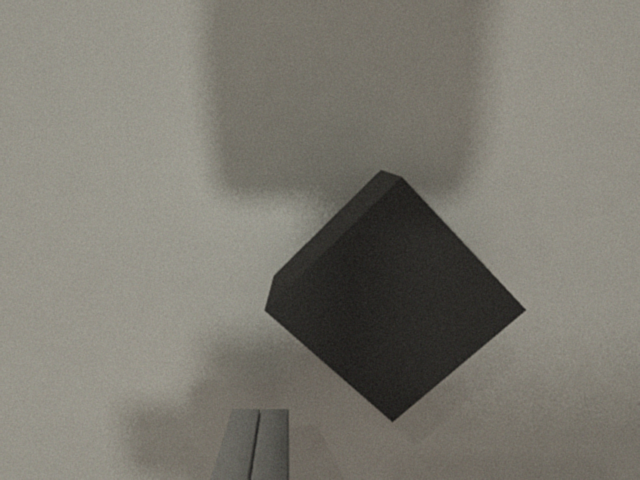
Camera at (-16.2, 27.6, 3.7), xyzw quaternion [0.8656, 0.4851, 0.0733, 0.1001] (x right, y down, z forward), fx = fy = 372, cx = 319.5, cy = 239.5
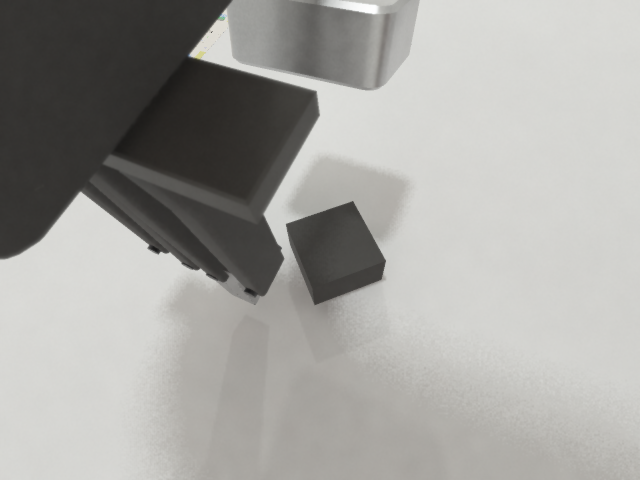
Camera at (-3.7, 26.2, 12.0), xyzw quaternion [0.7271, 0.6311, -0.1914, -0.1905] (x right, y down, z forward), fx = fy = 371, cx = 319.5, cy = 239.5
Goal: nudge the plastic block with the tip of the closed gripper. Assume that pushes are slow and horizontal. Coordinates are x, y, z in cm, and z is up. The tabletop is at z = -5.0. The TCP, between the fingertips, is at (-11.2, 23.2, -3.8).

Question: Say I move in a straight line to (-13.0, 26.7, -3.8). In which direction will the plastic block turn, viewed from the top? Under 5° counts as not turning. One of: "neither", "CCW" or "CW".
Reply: CW
